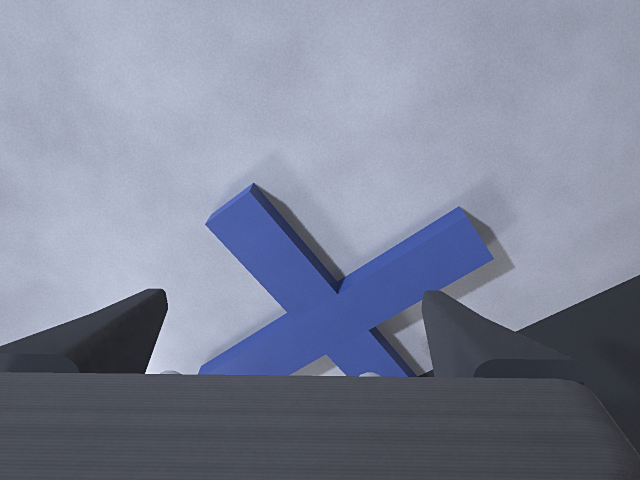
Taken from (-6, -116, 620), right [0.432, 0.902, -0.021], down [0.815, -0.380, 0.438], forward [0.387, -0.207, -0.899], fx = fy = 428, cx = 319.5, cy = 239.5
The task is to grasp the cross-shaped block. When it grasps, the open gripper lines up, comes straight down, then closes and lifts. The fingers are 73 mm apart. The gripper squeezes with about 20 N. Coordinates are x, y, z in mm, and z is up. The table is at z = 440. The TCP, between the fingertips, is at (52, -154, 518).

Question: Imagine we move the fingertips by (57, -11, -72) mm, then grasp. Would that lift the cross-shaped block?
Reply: Yes.

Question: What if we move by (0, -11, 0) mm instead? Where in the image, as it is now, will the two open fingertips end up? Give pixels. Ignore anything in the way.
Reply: (135, 312) and (385, 314)

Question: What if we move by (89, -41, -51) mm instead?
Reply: (236, 406) and (384, 408)

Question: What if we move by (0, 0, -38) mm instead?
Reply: (202, 241) and (402, 242)

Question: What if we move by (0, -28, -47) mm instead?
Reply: (149, 257) and (332, 258)

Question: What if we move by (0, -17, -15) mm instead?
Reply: (141, 290) and (364, 292)

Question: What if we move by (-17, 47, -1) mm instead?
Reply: (286, 179) and (579, 179)

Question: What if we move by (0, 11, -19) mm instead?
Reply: (216, 253) and (444, 254)

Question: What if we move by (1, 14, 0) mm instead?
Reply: (211, 283) and (472, 285)
